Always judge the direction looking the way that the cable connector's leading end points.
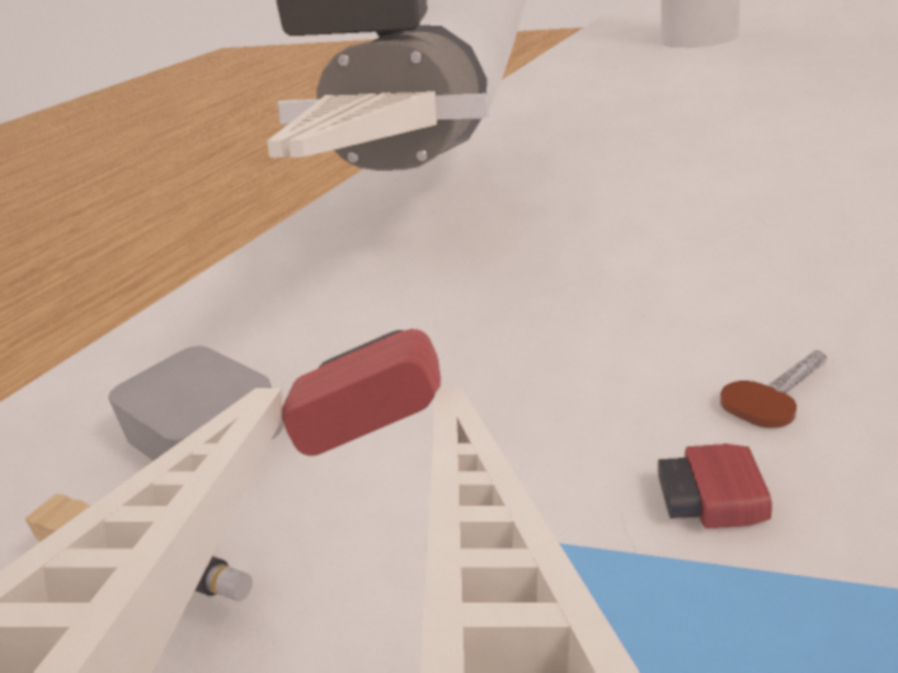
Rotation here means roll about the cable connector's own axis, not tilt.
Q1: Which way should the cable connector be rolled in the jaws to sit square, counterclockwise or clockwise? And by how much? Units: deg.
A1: clockwise, 24°

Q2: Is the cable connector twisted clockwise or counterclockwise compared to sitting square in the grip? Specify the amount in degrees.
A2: counterclockwise, 24°
